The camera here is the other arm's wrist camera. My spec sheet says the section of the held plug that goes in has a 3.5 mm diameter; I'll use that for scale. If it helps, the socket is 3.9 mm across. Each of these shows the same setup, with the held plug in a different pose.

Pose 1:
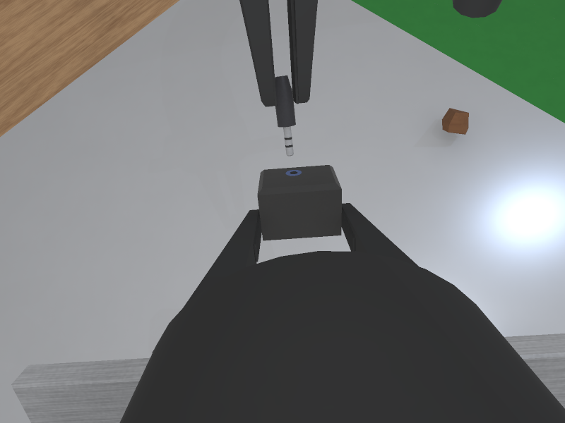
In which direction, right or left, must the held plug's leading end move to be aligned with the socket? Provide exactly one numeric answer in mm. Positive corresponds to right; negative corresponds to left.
1.2
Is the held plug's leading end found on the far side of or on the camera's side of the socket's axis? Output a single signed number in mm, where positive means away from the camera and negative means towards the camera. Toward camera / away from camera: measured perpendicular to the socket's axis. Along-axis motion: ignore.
-3.0

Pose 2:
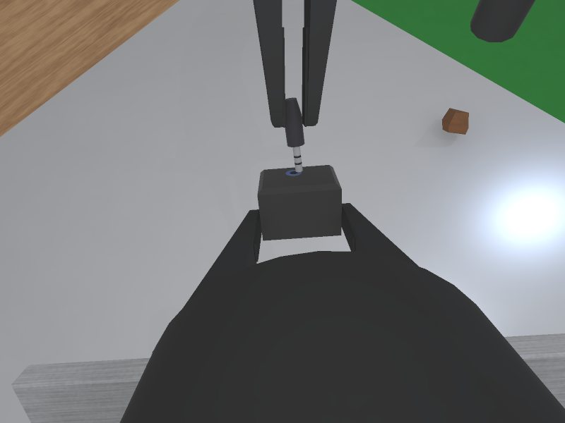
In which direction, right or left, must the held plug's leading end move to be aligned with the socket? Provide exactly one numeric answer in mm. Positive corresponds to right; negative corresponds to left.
-2.8
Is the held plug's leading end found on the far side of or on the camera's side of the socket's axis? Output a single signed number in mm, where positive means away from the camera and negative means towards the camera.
0.5

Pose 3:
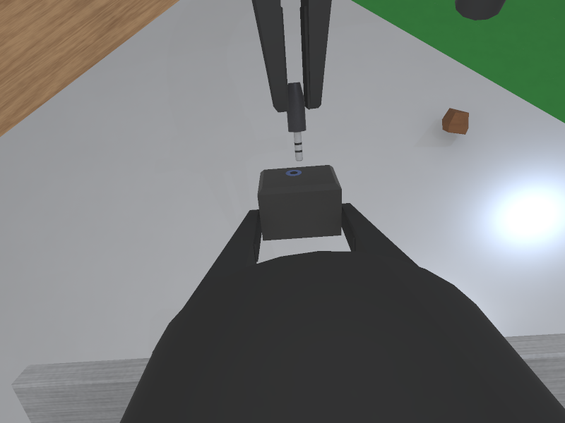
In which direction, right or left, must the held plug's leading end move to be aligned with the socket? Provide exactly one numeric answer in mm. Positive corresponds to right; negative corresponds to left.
-3.1
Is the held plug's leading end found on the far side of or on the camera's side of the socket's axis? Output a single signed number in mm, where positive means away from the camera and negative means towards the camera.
-2.2

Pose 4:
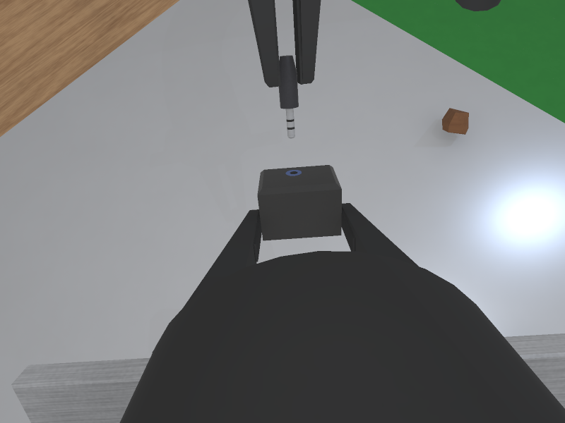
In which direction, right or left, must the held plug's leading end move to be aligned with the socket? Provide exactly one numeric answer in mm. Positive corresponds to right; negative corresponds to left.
0.0
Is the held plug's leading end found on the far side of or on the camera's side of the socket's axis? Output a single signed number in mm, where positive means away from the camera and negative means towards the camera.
0.0

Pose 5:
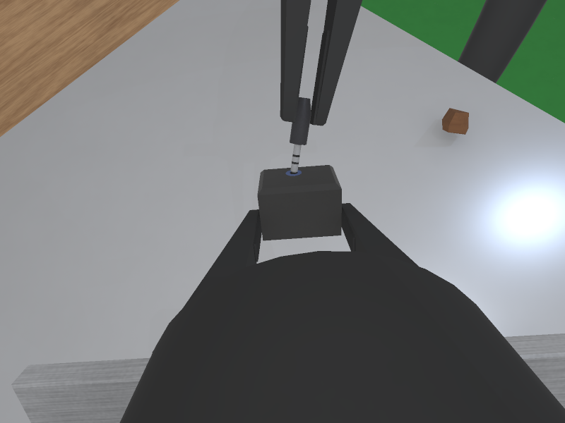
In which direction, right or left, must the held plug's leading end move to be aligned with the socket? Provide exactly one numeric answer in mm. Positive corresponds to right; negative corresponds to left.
-0.1
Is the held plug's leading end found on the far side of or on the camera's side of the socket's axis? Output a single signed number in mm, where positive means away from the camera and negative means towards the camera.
-0.1

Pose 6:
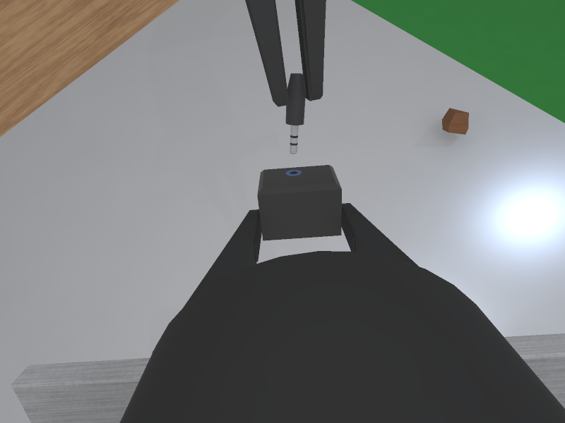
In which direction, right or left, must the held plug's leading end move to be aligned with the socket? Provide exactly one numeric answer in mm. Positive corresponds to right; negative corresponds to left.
-0.4
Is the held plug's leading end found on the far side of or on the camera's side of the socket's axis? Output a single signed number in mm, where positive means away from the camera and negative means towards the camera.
-2.1

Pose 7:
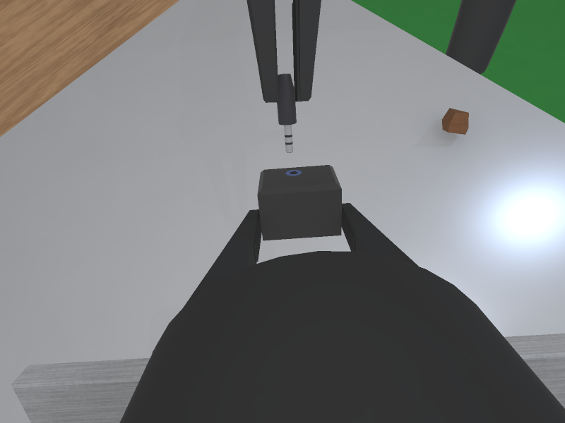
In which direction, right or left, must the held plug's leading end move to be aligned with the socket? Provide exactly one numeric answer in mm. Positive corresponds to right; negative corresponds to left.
1.3
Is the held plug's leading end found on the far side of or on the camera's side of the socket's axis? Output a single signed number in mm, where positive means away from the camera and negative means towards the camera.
0.3
